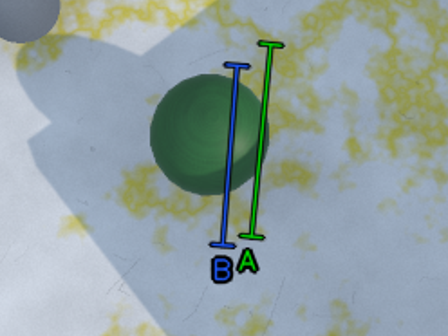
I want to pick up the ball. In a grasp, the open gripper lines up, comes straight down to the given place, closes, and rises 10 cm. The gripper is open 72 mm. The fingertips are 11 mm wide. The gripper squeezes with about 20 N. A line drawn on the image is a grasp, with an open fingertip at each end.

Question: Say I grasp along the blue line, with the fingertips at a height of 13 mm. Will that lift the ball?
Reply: Yes.
